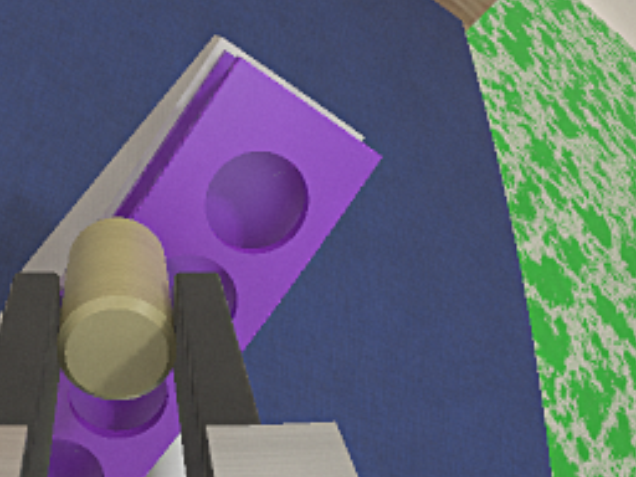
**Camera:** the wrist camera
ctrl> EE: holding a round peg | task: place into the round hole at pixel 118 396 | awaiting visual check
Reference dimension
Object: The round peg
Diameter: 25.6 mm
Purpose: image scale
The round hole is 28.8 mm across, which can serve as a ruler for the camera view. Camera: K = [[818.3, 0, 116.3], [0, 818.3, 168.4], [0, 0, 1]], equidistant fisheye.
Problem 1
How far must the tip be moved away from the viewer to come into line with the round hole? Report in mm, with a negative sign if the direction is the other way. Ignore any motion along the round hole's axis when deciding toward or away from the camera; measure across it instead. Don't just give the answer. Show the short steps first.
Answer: Tip at [116, 260], round hole at [118, 396]
Gap along the axis ≈ 2.6 mm
Pushed straight in, it lands at [116, 257]
Its miss has a component of 139.2 px toward the viewer
Scale that way ≈ 3.28 px/mm
Offset = 139.2 / 3.28 = 42.4 mm
Answer: +42.4
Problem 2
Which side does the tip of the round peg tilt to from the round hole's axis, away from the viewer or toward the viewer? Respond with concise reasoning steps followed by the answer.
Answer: If it were straight, the round peg would be seen about 19° from end-on
It's seen about 23° from end-on
Its rear end leans 23 - 19 = 4° away from the viewer, so its tip points toward the viewer
Answer: Toward
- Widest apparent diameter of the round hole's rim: 100 px
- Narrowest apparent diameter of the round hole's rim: 86 px
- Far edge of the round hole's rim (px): [122, 438]
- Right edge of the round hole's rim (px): [168, 391]
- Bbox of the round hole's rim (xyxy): [68, 351, 168, 438]
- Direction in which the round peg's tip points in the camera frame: [0.00, -0.28, 0.96]
